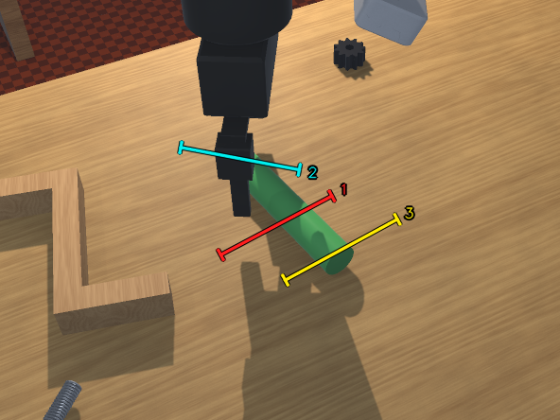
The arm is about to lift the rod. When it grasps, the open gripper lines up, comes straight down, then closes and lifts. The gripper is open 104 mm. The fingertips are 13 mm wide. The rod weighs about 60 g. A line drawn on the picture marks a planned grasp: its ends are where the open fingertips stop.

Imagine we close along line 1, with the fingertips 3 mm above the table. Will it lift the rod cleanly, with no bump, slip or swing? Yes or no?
Yes
